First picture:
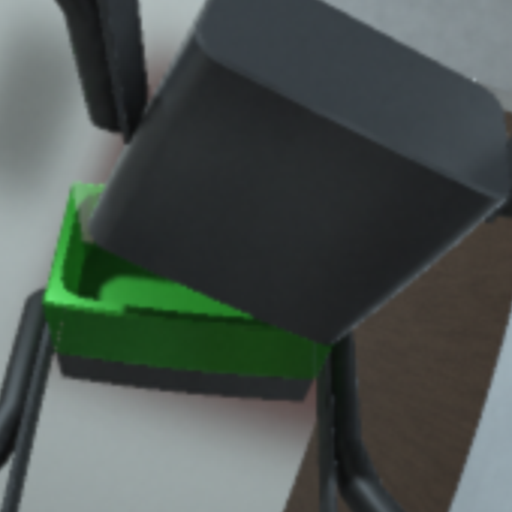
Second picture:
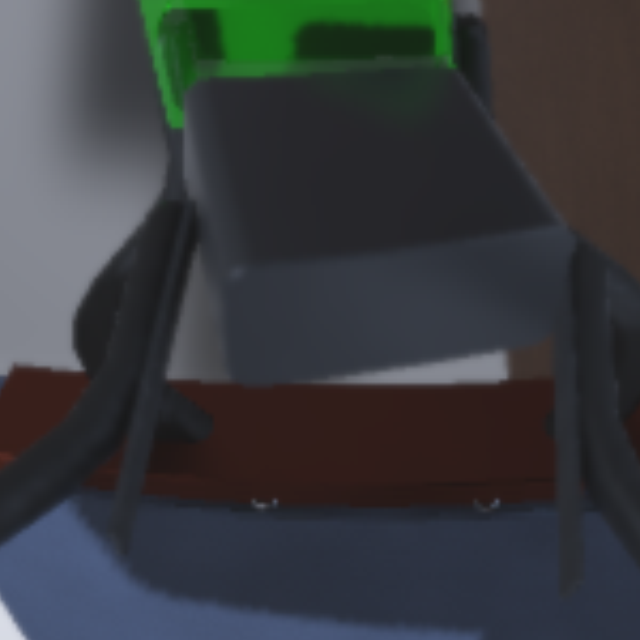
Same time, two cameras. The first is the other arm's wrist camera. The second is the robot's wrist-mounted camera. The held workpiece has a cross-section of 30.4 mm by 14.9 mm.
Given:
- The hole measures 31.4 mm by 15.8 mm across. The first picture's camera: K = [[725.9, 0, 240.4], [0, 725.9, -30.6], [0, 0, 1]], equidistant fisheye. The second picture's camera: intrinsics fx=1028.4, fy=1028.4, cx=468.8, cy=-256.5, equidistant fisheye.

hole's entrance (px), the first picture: (195, 255)
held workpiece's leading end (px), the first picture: (228, 247)
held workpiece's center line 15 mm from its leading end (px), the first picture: (291, 172)
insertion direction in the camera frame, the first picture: [-0.10, 0.81, 0.58]
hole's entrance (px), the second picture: (297, 65)
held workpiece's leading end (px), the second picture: (324, 129)
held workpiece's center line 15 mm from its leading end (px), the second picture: (359, 213)
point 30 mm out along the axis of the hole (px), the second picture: (254, 249)
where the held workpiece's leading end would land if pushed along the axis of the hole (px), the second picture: (331, 88)
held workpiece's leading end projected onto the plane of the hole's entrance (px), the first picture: (222, 281)

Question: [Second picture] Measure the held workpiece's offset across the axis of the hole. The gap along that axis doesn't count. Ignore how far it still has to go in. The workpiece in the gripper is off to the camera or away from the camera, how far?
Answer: Away from the camera, 2.1 mm.

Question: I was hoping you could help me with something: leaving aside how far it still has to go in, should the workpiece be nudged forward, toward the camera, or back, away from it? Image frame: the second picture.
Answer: forward

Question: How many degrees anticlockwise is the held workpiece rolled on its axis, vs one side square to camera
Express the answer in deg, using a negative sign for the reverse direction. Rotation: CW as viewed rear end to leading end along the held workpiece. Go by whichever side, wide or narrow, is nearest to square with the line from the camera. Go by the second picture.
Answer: -20.9

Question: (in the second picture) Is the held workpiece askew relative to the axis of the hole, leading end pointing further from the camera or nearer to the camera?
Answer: further

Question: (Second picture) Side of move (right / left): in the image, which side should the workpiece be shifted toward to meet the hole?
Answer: Left

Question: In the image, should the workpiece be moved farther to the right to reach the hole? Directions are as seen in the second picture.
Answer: No

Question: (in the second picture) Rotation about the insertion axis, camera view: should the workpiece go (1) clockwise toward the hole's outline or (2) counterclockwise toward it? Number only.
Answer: 2

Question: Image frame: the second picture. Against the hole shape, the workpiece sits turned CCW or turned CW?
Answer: CW

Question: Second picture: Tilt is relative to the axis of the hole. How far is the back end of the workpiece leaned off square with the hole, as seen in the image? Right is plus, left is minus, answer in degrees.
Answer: 18.1°
